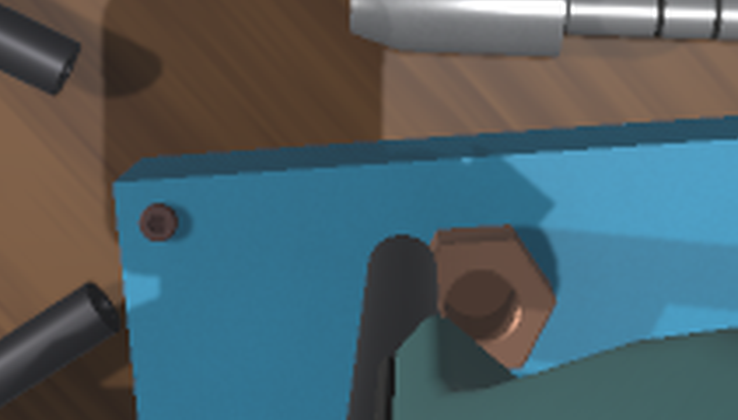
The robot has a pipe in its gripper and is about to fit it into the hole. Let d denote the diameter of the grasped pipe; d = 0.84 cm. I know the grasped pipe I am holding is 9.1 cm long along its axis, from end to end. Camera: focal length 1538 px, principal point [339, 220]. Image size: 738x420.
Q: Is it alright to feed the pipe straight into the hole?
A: Not yet. Shift the pipe 9.7 mm to the right and 5.4 mm toward the bottom of the picture. Then push it straight in.
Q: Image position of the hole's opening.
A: [481, 307]
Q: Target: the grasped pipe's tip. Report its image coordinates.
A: [402, 268]
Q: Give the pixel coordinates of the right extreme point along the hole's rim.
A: [517, 308]
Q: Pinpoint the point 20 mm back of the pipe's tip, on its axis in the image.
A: [400, 309]
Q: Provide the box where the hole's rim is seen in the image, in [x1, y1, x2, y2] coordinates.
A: [444, 272, 517, 342]
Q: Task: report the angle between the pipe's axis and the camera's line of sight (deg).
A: 13
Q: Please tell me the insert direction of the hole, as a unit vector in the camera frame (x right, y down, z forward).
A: [0.05, -0.19, 0.98]
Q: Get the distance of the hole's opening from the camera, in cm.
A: 19.0 cm
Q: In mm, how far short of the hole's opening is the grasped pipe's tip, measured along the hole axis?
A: Hard to tell when looking along the axis: about 0 to 7 mm. A look from the side would settle it.
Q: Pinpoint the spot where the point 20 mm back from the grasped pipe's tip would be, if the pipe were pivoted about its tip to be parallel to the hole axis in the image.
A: [400, 309]
